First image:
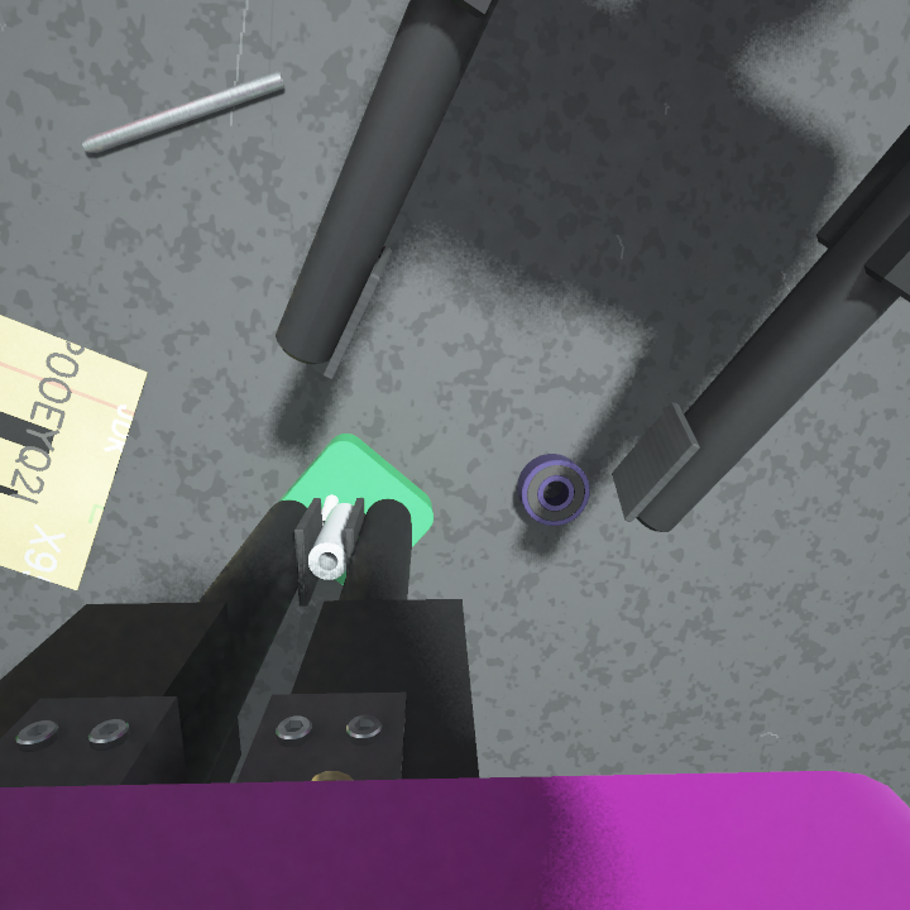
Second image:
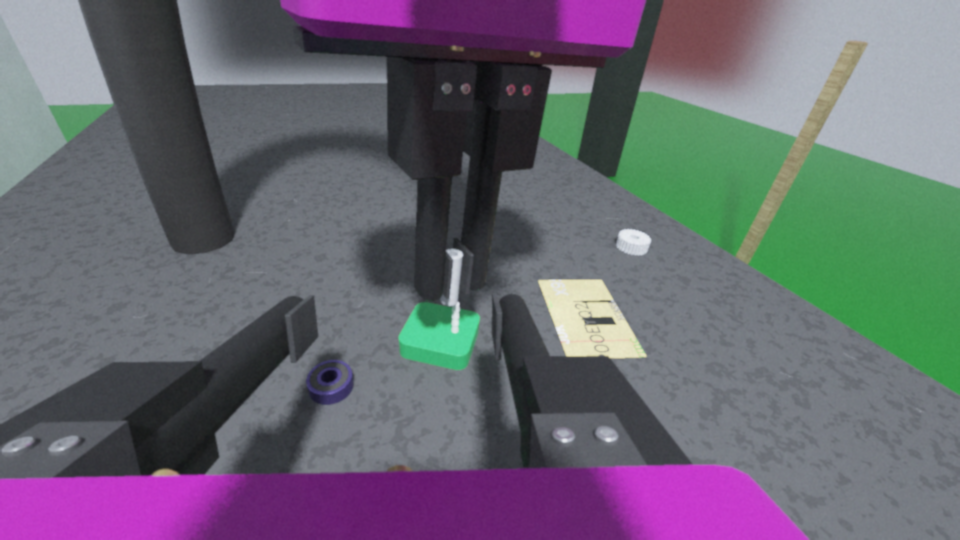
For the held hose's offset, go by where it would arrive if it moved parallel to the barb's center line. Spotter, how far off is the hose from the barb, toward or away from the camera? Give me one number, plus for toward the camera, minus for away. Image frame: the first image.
+6.0 mm
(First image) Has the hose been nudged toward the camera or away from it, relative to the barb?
Toward it
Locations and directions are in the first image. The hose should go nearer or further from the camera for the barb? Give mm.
Further, 6.0 mm.
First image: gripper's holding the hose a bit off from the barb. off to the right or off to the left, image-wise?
to the right
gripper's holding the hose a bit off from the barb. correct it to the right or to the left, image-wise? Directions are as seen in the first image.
to the left
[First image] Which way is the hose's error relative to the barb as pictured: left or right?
Right
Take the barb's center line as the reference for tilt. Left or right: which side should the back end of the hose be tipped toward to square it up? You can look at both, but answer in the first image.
Right
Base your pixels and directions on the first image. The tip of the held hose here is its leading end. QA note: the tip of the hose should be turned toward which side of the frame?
Left
